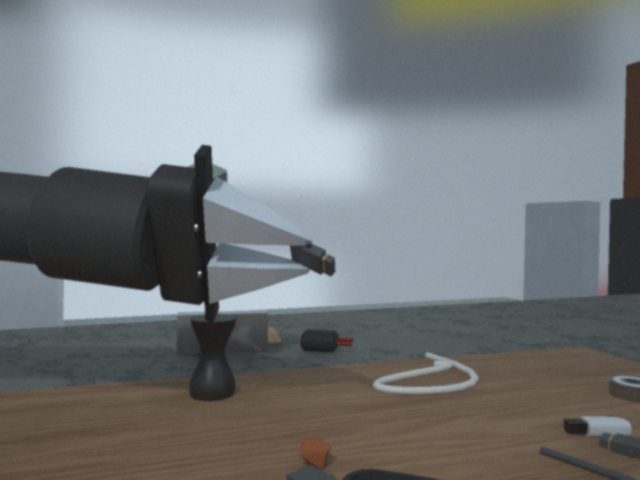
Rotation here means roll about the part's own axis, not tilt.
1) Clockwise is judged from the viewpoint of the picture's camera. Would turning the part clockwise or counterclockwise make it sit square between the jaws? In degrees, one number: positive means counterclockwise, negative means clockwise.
-14

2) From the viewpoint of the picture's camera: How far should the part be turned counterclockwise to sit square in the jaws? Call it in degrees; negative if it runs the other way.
-14

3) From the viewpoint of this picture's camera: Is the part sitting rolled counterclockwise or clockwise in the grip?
counterclockwise

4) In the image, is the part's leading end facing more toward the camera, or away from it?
toward
